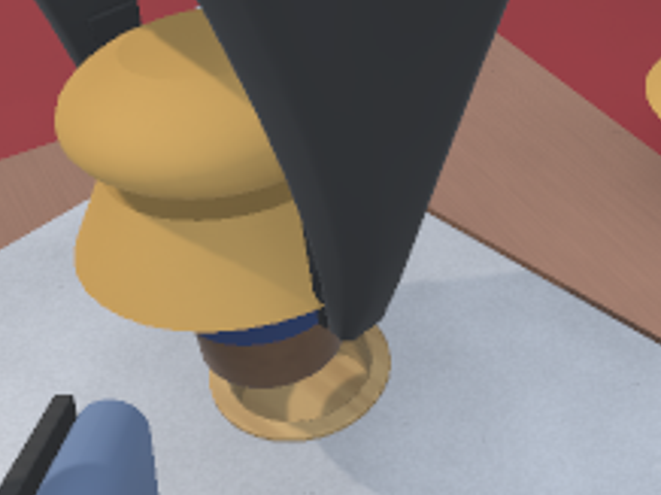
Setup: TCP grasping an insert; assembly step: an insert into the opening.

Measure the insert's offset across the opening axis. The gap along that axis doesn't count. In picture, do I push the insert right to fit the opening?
Yes
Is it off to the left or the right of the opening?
left
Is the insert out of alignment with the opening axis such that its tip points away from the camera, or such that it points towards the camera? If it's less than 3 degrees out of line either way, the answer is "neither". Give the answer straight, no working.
towards
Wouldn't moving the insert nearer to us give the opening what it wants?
No
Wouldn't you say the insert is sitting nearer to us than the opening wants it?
Yes
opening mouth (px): [300, 362]
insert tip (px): [275, 339]
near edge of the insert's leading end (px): [285, 385]
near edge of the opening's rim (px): [313, 417]
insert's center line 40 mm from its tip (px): [217, 103]
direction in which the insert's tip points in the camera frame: [0.04, 0.75, 0.66]
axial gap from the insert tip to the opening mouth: 8.6 mm
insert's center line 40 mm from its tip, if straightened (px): [223, 120]
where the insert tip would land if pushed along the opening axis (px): [283, 373]
